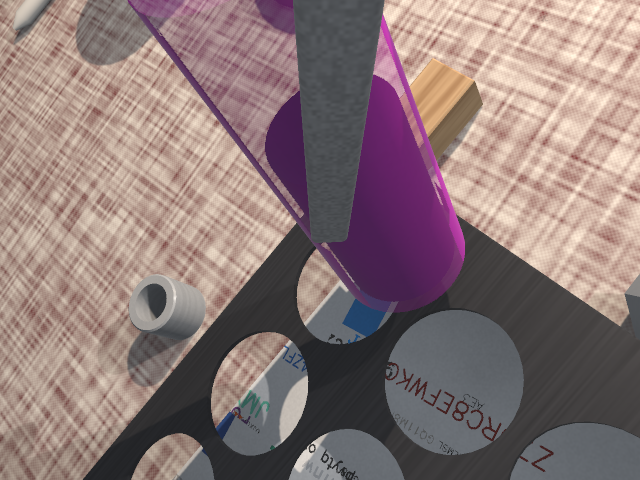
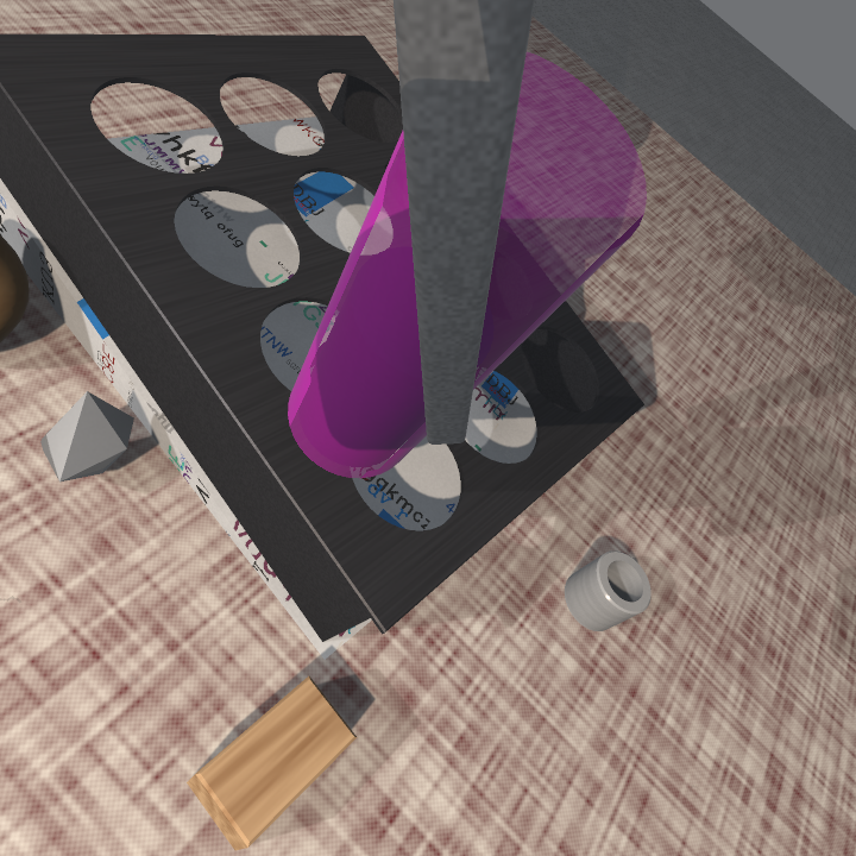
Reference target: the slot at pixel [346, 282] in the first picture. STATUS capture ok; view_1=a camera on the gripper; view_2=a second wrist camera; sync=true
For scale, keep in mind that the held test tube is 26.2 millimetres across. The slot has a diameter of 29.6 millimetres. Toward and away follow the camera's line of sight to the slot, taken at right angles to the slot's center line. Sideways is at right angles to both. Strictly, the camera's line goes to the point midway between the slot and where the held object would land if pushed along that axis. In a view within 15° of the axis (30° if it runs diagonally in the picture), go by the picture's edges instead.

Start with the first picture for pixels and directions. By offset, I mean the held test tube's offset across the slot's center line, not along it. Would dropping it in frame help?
Yes
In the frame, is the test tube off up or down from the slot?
up
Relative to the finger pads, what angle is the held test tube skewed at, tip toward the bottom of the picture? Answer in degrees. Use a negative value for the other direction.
6.4
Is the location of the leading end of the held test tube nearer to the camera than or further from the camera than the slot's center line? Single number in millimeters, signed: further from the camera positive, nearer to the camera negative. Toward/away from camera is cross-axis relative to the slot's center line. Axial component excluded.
-14.8
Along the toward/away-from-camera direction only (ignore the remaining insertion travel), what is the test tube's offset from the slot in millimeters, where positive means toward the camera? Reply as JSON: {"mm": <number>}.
{"mm": 14.8}
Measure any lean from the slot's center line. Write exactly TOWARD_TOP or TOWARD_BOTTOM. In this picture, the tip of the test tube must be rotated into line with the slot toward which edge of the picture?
TOWARD_TOP
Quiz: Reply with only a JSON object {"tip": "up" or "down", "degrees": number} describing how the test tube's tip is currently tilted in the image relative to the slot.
{"tip": "down", "degrees": 10.2}
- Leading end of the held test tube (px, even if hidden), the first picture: (402, 256)
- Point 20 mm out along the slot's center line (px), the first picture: (302, 253)
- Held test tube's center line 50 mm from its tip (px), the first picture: (309, 87)
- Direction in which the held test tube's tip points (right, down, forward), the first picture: [0.37, 0.50, 0.78]
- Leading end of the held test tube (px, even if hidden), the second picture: (352, 417)
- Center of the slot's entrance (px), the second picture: (409, 468)
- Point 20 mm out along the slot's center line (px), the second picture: (454, 430)
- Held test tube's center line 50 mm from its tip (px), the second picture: (447, 279)
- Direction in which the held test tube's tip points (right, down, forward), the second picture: [-0.37, 0.34, 0.86]
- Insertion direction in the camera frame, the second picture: [-0.49, 0.42, 0.76]
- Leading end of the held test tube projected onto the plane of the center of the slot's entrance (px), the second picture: (331, 442)
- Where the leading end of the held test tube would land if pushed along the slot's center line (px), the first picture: (422, 274)
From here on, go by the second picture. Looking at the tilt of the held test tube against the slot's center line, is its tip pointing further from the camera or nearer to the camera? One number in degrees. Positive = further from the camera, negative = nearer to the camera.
10.1
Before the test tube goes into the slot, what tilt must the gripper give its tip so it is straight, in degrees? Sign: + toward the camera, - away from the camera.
+10.1°
